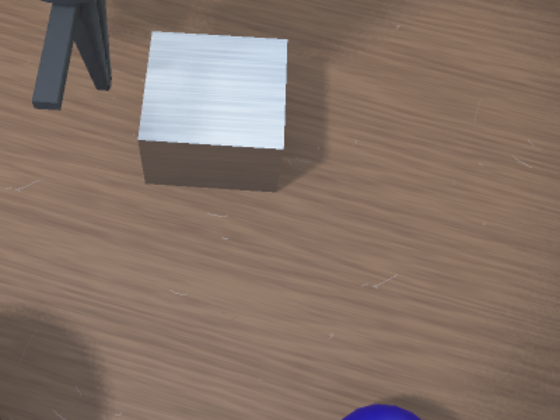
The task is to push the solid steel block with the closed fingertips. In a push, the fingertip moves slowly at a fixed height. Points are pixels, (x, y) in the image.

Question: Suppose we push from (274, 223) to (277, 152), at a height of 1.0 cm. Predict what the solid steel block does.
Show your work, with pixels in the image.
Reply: In the image, it goes mostly up.
The center of mass is at (215, 112). Projected to the push's height, it's at (215, 126).
The push's line passes right of the center of mass.
Pushing up, right of the center of mass, turns it counterclockwise.
Answer: It slides, and turns counterclockwise by about 25° (seen from above).
